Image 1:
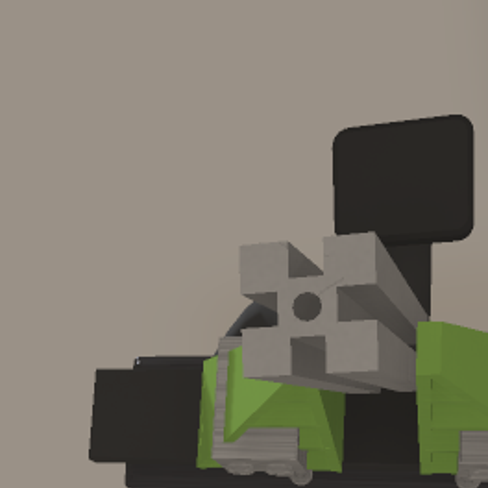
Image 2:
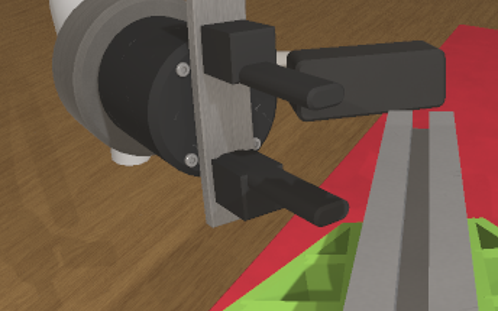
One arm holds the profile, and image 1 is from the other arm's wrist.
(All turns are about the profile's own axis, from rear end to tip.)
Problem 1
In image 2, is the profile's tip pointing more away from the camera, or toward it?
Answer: Away
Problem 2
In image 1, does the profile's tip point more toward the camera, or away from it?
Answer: Toward
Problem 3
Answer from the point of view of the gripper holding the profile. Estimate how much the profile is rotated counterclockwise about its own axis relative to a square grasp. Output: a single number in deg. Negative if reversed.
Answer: -3
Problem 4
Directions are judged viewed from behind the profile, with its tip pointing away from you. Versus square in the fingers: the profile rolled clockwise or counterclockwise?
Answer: Clockwise
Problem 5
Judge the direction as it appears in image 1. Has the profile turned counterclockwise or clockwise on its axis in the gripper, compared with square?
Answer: Counterclockwise
